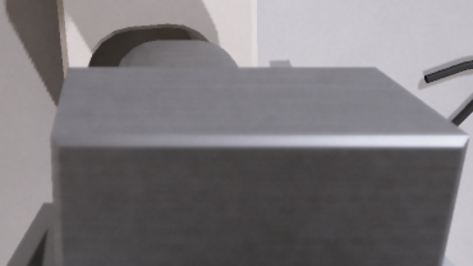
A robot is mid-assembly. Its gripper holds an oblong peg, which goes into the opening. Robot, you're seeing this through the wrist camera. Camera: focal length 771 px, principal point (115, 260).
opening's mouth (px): (152, 81)
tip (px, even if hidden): (176, 86)
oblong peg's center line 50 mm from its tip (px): (192, 141)
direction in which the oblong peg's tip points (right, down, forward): [0.00, -0.44, 0.90]
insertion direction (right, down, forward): [-0.01, -0.33, 0.94]
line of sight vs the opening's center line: 7°
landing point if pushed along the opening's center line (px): (173, 81)
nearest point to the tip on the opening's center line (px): (154, 86)
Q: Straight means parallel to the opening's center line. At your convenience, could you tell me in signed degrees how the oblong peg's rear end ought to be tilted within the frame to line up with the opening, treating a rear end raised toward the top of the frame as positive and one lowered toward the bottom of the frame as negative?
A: +7°
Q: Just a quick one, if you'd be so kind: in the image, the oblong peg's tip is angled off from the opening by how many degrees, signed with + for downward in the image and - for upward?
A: -7°
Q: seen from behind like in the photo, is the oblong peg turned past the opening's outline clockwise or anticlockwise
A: clockwise
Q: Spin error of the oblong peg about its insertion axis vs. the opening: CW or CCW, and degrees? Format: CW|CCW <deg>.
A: CW 4
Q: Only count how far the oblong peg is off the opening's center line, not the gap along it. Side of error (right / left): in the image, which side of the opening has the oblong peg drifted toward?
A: Right
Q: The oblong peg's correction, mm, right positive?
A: -6.1 mm
